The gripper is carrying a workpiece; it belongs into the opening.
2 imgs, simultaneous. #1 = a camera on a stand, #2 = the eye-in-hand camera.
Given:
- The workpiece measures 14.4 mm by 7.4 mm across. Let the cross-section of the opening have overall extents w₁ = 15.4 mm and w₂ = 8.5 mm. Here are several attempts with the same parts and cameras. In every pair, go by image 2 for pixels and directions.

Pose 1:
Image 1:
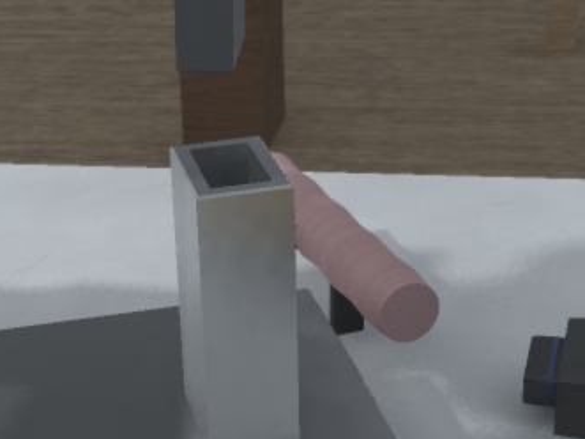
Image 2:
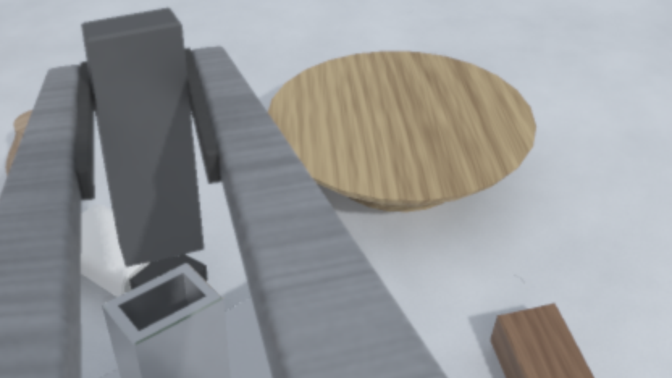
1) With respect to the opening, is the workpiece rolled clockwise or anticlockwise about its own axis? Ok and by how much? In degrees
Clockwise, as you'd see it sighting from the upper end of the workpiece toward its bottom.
18° clockwise
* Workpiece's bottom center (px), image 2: (160, 247)

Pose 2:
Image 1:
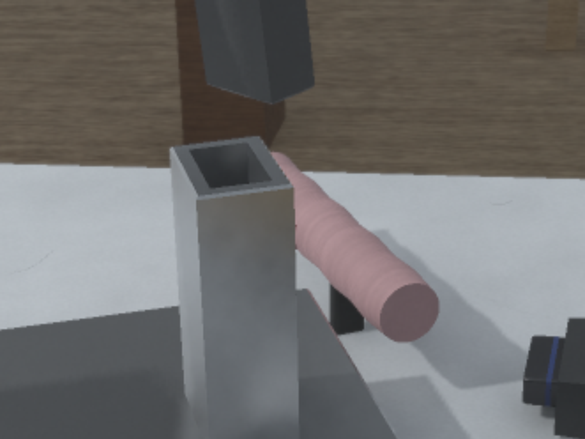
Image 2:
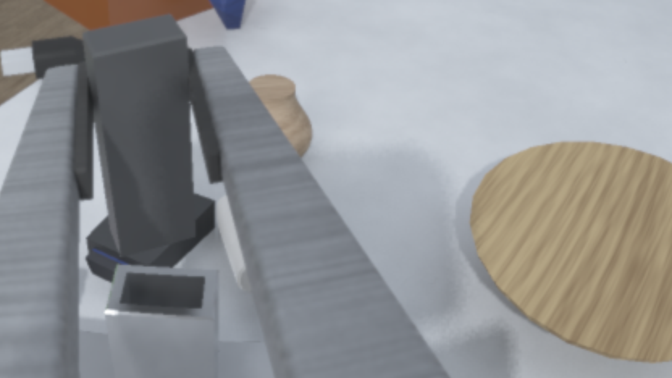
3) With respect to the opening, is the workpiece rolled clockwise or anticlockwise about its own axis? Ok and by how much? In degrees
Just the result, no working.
25° anticlockwise
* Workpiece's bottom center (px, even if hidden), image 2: (152, 235)

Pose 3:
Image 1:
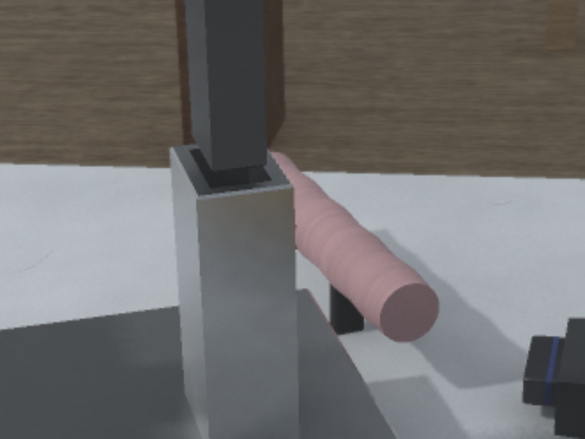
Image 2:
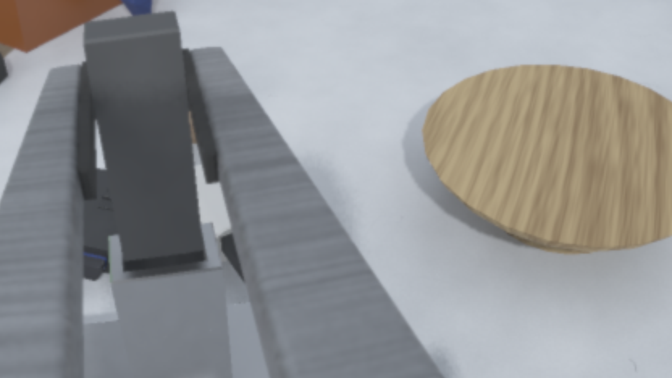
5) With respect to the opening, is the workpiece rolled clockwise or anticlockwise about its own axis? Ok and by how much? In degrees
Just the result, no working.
0°
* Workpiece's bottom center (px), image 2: (162, 244)

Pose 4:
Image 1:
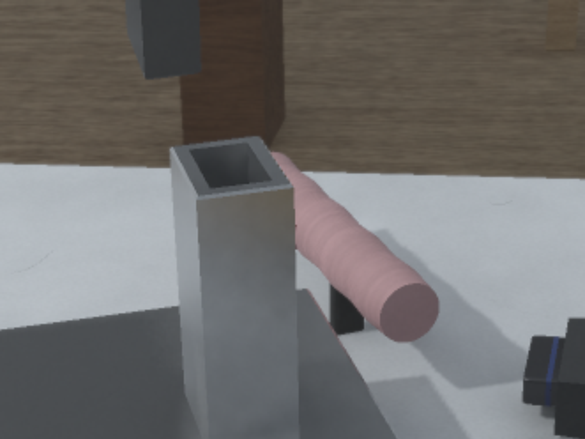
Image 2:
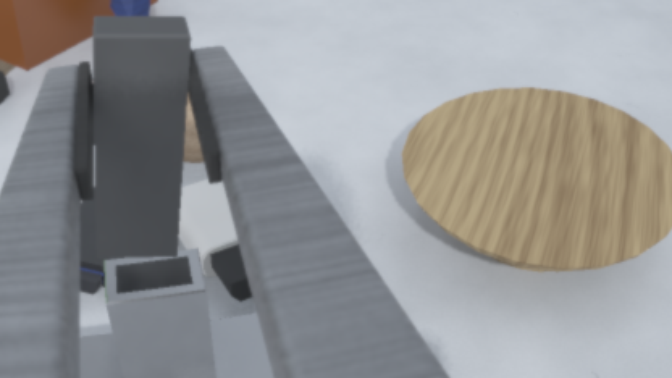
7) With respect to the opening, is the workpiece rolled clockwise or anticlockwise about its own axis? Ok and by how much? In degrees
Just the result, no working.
0°
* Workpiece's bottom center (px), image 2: (136, 245)

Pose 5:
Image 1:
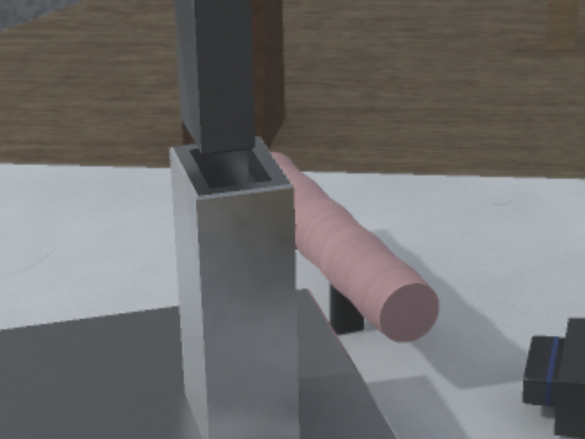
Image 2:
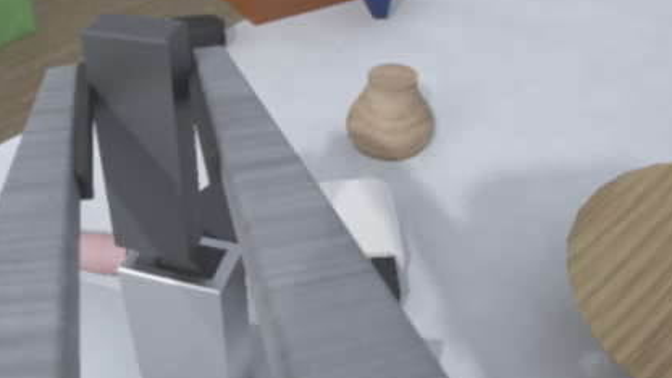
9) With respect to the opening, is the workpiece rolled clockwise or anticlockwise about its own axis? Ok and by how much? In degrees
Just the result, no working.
1° anticlockwise
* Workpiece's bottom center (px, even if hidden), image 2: (159, 243)
